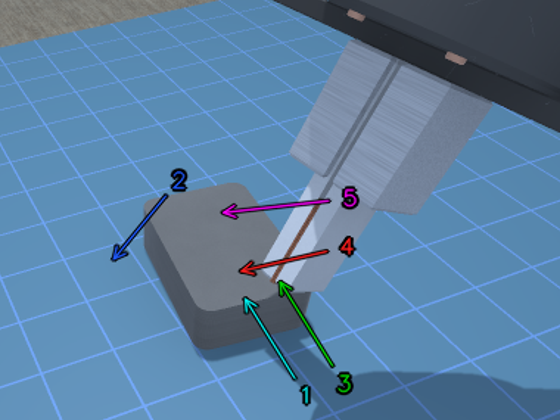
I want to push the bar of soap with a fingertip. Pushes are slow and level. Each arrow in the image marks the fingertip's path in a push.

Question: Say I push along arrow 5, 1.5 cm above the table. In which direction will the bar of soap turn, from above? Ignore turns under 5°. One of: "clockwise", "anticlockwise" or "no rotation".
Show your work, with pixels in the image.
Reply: The push goes from [328, 200] to [223, 212].
In the image, it goes mostly left.
The center of mass is at [220, 260].
The push's line passes above the center of mass.
Pushing left, above the center of mass, turns it counterclockwise.
Answer: anticlockwise
